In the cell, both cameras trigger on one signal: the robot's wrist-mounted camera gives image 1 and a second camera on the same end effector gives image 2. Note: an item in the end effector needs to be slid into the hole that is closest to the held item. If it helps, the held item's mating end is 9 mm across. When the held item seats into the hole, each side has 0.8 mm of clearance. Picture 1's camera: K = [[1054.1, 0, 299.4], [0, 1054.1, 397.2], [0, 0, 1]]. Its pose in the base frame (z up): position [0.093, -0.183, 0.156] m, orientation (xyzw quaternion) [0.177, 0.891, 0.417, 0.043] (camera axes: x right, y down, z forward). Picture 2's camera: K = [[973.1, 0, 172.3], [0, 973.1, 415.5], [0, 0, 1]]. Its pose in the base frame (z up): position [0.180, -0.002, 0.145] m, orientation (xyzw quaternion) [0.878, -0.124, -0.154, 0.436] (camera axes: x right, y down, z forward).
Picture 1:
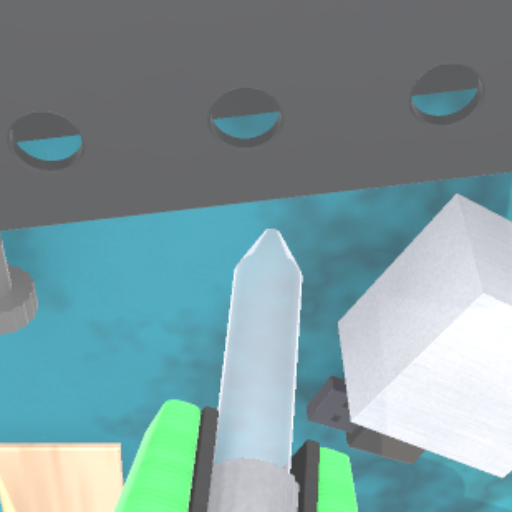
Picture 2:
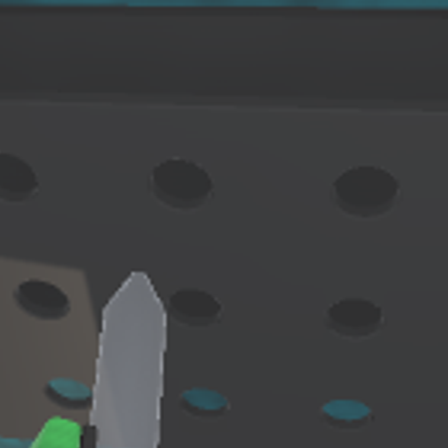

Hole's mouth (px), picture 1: (245, 120)
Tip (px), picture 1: (271, 234)
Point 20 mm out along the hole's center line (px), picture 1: (251, 206)
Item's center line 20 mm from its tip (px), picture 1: (261, 345)
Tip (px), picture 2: (138, 276)
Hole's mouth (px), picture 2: (180, 186)
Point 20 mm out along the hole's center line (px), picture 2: (159, 274)
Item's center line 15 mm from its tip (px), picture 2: (131, 351)
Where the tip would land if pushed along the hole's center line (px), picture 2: (165, 173)
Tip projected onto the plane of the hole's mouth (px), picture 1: (263, 133)
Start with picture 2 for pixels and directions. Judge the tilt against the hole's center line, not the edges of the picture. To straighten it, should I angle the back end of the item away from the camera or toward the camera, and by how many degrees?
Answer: Away from the camera, 4 degrees
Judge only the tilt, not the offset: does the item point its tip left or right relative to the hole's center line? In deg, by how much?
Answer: 6° left
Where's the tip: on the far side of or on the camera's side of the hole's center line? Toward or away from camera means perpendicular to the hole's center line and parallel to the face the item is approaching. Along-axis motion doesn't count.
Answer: Camera's side
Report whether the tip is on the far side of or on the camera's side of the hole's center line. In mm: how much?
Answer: 1.8 mm to the camera's side
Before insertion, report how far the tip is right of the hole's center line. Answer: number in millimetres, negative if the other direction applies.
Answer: -3.0
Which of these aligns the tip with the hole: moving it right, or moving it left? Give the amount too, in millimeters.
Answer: 3.0 mm right
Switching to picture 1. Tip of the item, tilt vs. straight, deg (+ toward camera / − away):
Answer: 2°
